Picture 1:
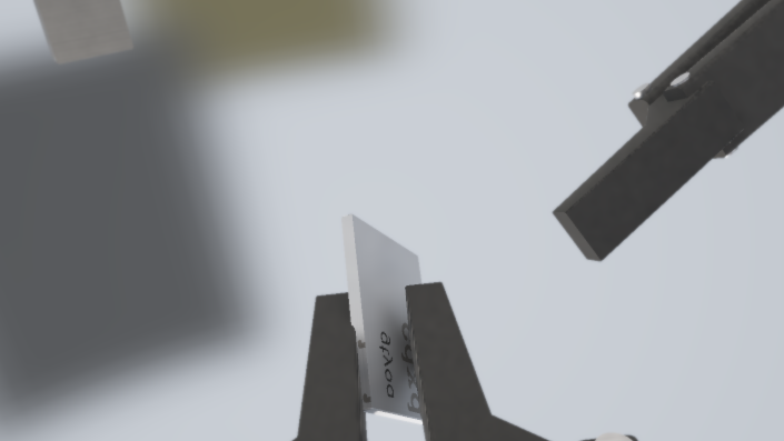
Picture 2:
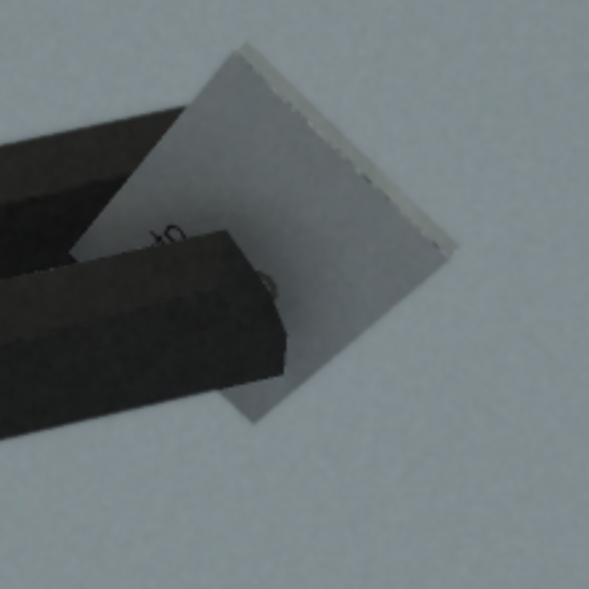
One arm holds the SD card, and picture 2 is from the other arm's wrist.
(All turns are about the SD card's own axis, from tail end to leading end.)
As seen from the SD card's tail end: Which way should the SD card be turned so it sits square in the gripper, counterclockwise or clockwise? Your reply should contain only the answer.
Clockwise
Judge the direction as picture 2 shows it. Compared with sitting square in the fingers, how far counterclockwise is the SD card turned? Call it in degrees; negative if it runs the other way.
-28
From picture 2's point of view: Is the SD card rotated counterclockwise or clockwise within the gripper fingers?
Clockwise
